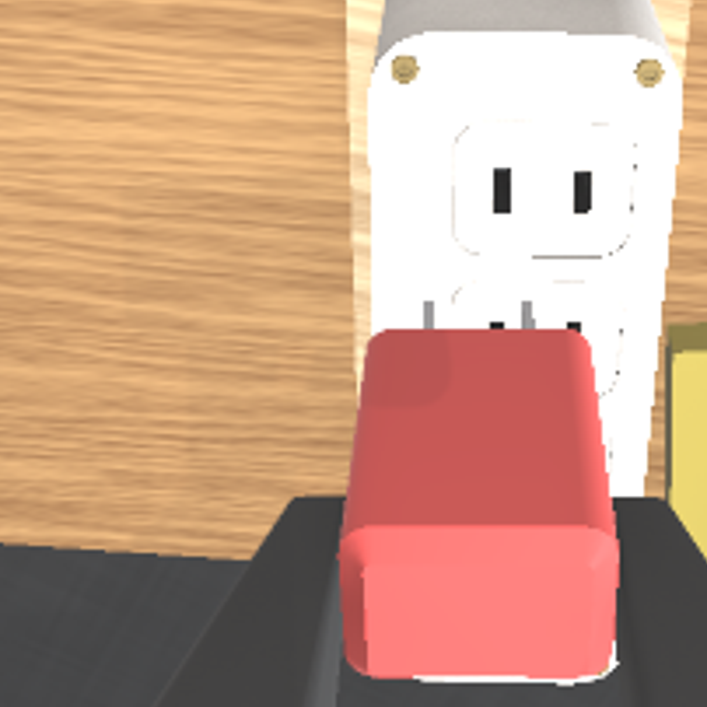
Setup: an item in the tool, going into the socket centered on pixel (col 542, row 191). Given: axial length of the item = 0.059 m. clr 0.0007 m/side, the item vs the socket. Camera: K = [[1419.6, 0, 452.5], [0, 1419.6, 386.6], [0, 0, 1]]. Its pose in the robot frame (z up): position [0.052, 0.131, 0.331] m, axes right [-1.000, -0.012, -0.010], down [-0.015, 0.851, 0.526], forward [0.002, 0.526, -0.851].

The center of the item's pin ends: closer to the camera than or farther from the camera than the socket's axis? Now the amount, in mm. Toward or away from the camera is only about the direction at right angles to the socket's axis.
1.4 mm closer

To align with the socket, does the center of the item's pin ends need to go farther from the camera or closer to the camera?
farther

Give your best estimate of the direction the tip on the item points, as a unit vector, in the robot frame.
[-0.01, -0.01, -1.00]

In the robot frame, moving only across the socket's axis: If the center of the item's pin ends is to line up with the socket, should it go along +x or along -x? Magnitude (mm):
10.2 mm -x

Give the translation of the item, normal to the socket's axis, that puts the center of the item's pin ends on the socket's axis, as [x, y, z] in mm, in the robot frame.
[-10.2, 0.5, 0.0]

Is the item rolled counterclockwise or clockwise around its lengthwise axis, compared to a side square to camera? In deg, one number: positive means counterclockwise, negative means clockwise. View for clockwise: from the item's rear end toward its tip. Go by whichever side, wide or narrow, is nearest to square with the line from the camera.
0

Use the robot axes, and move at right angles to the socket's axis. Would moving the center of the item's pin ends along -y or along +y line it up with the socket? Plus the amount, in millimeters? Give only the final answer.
0.5 mm +y

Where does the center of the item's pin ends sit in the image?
(478, 318)

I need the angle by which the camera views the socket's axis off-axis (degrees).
24

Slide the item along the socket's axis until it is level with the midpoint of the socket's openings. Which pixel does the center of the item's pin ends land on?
(477, 187)

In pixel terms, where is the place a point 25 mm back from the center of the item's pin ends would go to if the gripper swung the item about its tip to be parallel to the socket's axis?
(479, 422)

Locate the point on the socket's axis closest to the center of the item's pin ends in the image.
(556, 323)

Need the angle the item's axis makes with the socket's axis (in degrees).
1
